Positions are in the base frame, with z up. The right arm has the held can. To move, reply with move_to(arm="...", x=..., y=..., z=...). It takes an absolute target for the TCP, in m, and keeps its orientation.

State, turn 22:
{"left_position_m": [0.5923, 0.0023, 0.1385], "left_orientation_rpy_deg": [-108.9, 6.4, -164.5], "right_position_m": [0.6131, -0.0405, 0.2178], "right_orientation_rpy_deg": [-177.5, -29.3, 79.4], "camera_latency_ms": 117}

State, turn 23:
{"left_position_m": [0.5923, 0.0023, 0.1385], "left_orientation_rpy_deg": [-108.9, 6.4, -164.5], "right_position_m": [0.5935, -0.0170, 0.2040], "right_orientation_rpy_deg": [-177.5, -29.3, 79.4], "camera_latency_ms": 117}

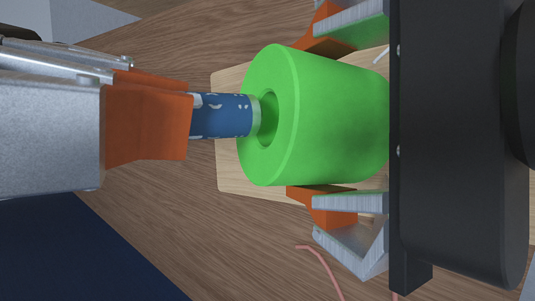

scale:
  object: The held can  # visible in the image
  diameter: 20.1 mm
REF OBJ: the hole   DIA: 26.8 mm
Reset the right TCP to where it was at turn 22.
move_to(arm="right", x=0.6131, y=-0.0405, z=0.2178)
